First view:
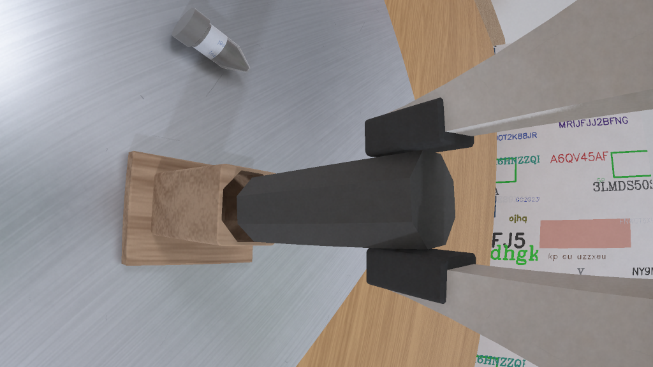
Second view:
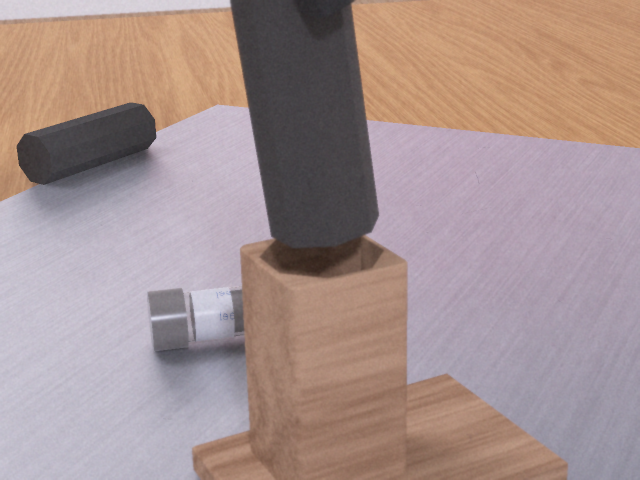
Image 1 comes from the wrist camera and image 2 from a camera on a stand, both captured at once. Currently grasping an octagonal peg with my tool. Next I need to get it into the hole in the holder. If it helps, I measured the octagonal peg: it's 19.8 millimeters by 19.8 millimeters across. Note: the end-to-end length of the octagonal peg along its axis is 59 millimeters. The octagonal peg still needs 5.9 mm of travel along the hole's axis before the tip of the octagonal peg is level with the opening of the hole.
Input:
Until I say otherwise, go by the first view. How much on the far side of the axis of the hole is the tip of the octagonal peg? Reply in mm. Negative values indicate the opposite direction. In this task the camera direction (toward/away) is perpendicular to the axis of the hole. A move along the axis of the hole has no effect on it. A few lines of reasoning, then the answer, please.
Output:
The first view: leading end at x=263, y=209, hole at x=250, y=207
The second view: leading end at x=325, y=225, hole at x=321, y=253
Let g be the gap along the axis, d the offset away from the first view's camera, and s the offset downward in the first view
s ≈ 0.7 mm
In the first view it looks 4.2 mm out along the axis: 0.65 g + 0.76 d = 4.2
In the second view it looks 5.3 mm out along the axis: 0.93 g + 0.19 d - 0.32 s = 5.3
Solving: g = 5.8 mm, d = 0.5 mm
Final answer: 0.5
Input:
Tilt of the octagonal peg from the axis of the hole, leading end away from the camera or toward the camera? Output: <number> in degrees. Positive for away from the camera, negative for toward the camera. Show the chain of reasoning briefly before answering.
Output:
Leading end at x=263, y=209
50 mm back along its center line: x=400, y=201
If it were straight, that would be at x=412, y=210
The difference has a component of 10.7 px toward the camera
At about 1.86 px/mm, that's 10.7 / 1.86 = 5.8 mm
Its back end leans asin(5.8 / 50) = 7° that way, so its leading end points away from the camera
Final answer: 7
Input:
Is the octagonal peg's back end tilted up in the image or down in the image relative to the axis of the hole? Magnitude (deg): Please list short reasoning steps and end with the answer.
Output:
Leading end at x=263, y=209
50 mm back along its center line: x=400, y=201
If it were straight, that would be at x=412, y=210
The difference has a component of 8.6 px up in the image
At about 4.42 px/mm, that's 8.6 / 4.42 = 1.9 mm
Its back end leans asin(1.9 / 50) = 2° that way, so its leading end points down in the image
Final answer: up, 2°
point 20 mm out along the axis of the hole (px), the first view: x=295, y=207
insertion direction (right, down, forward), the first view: [-0.79, 0.04, 0.61]
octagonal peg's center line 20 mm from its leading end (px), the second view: x=310, y=127
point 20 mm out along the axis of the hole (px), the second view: x=319, y=155
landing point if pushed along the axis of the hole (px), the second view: x=326, y=254
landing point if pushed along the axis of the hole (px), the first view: x=251, y=209
